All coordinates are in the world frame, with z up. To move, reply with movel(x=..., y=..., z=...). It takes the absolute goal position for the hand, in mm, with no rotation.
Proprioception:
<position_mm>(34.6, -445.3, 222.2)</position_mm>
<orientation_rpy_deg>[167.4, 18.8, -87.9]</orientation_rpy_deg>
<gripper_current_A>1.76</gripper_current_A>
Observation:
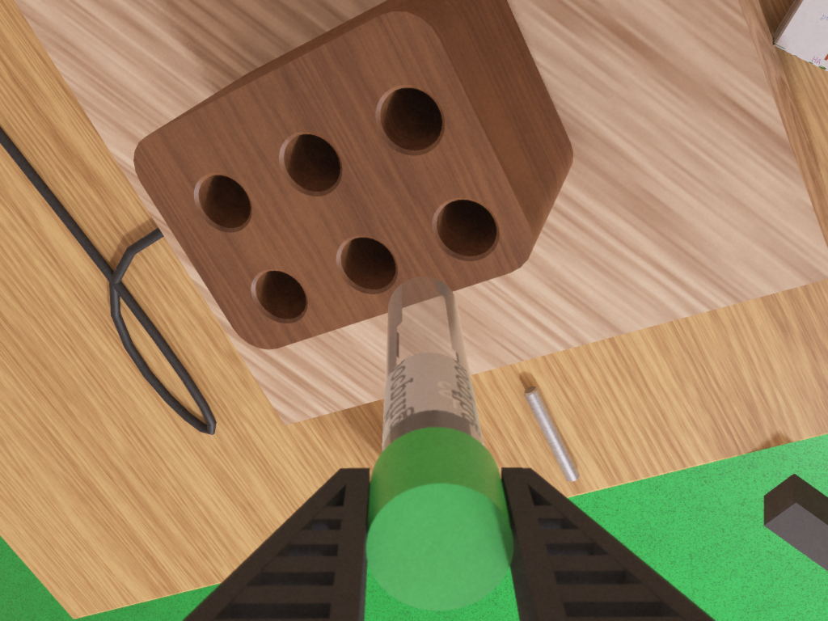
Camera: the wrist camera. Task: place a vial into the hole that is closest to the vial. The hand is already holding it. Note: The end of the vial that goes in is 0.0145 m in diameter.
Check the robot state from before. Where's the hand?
(34.6, -445.3, 222.2)
